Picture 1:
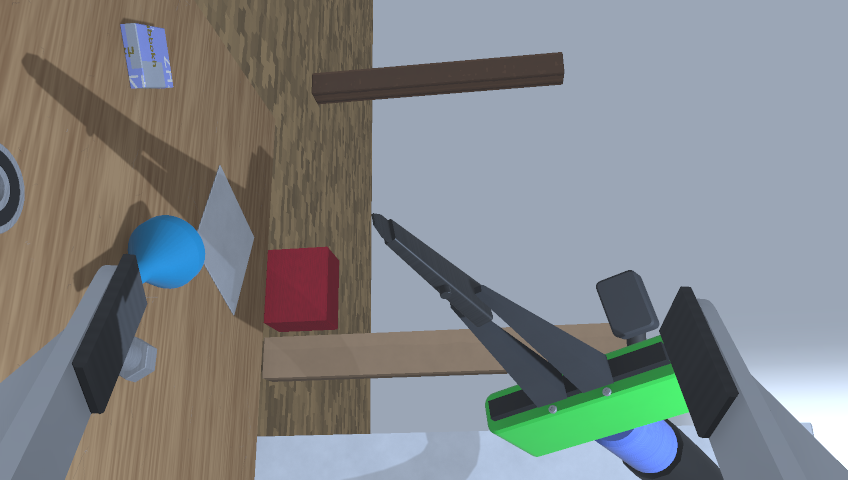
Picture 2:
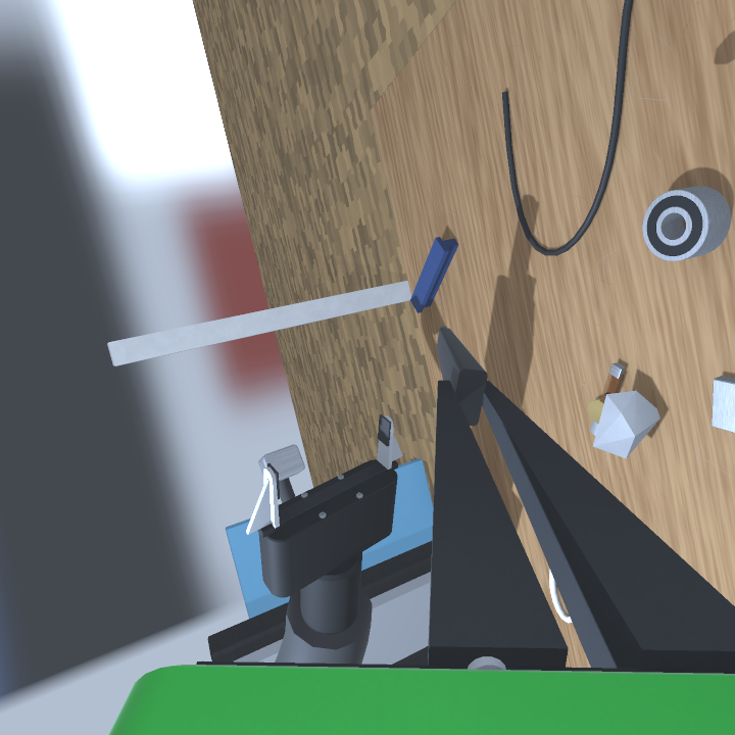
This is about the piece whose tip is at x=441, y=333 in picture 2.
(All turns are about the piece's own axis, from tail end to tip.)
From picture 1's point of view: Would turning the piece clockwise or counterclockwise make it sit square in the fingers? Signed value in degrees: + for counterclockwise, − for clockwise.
-7

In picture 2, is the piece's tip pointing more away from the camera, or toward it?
Away
